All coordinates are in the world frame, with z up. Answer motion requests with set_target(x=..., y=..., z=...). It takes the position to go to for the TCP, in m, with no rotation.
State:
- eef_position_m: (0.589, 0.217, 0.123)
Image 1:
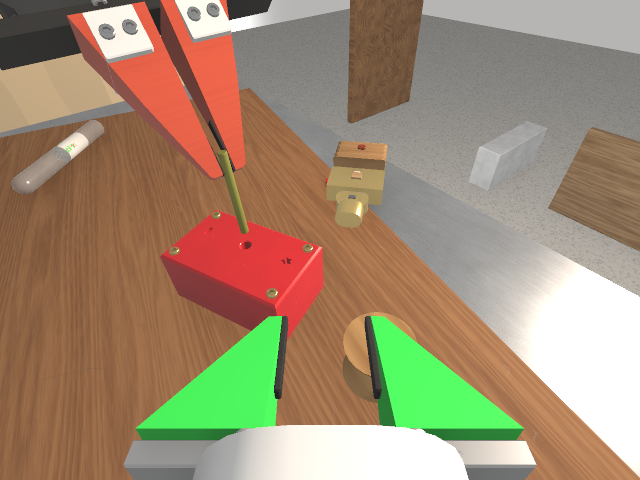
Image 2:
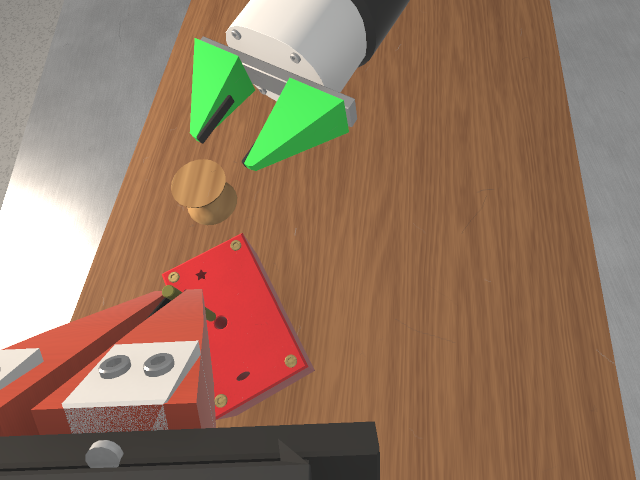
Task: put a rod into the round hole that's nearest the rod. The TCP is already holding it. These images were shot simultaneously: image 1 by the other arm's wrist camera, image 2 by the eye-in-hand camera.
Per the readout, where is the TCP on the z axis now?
0.123
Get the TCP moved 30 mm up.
set_target(x=0.589, y=0.217, z=0.153)
